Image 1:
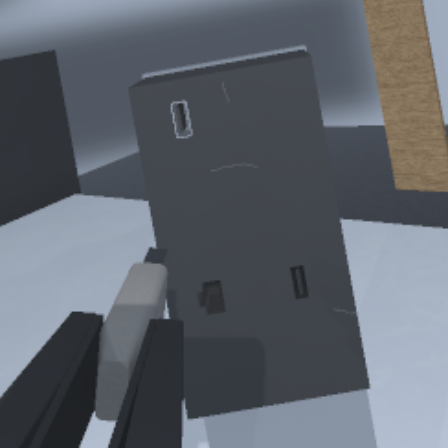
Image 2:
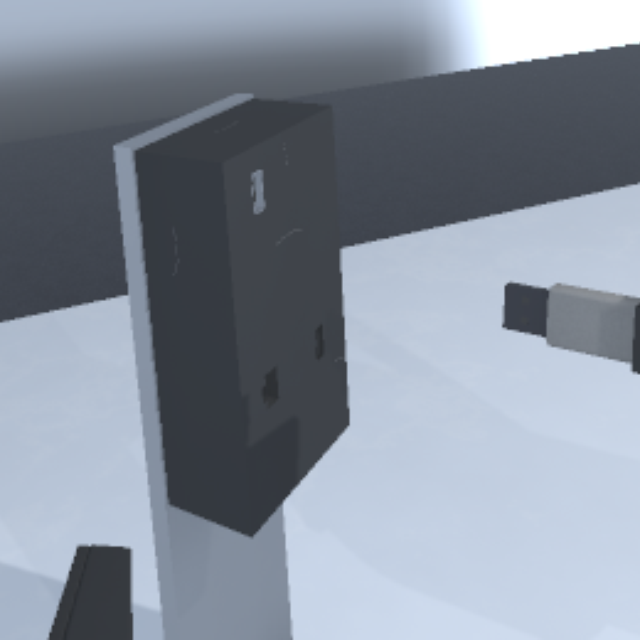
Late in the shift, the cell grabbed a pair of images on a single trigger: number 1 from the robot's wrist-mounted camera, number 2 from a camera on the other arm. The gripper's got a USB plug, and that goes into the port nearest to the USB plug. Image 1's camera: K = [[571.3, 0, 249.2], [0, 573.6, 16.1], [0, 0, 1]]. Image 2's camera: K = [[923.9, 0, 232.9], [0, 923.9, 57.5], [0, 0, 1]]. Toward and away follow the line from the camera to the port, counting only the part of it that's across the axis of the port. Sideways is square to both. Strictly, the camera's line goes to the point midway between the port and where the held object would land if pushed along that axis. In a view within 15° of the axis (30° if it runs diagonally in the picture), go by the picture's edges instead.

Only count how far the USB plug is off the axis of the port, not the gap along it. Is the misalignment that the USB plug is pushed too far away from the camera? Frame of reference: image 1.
Yes

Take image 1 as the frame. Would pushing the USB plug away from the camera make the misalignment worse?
Yes

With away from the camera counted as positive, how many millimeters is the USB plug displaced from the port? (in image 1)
17 mm

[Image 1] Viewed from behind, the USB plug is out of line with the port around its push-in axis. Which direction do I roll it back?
Counterclockwise

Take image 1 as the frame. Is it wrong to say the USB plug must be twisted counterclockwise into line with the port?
No

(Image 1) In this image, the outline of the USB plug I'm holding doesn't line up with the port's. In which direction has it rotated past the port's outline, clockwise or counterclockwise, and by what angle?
Clockwise, 15°.

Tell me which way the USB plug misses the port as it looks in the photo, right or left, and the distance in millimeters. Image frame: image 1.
Right, 13 millimeters

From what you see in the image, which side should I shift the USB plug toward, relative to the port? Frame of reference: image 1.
The left

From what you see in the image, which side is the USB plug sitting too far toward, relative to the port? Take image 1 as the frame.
The right
